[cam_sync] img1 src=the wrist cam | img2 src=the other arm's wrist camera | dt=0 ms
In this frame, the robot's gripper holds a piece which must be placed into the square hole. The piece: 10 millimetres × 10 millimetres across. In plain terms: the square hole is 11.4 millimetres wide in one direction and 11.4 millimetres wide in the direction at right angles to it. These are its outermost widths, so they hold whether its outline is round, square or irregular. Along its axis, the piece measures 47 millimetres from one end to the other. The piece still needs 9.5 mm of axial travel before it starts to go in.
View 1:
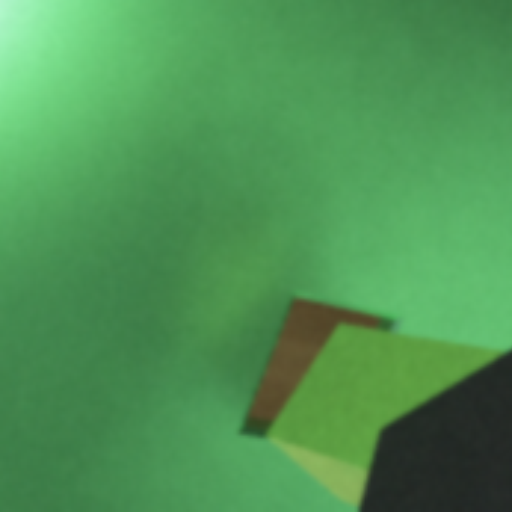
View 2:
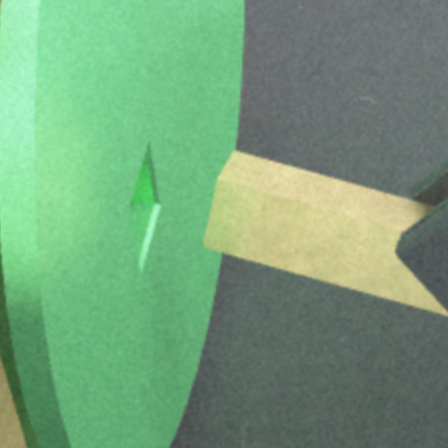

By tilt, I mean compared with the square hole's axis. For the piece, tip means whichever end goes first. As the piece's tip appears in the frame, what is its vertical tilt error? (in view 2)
Tip tilted up
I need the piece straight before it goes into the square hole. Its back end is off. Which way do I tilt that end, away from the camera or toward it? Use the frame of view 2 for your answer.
Toward the camera.
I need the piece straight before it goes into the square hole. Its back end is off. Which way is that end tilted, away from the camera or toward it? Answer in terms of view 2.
Away from the camera.
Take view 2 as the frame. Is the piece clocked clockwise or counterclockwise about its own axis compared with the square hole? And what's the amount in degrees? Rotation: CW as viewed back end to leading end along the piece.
23 deg clockwise
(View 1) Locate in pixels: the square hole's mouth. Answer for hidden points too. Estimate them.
(325, 371)
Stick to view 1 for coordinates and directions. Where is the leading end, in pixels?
(340, 410)
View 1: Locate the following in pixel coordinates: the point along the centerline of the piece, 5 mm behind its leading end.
(369, 418)
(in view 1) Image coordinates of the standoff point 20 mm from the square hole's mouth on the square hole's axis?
(407, 445)
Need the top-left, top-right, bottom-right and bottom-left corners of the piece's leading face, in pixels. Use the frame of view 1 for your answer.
(339, 323), (408, 387), (341, 500), (265, 435)
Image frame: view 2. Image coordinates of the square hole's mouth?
(145, 206)
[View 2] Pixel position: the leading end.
(218, 198)
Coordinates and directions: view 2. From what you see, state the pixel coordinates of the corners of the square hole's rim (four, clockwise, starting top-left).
(149, 145), (158, 205), (141, 267), (130, 208)
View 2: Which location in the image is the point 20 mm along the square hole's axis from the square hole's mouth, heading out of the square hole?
(295, 217)
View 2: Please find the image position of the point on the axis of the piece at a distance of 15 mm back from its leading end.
(327, 228)
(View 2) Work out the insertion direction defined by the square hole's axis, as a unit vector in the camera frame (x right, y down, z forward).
[-0.99, -0.08, 0.07]
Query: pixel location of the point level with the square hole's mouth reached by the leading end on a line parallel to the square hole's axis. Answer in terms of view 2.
(147, 192)
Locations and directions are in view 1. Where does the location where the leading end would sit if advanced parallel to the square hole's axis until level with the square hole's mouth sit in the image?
(305, 377)
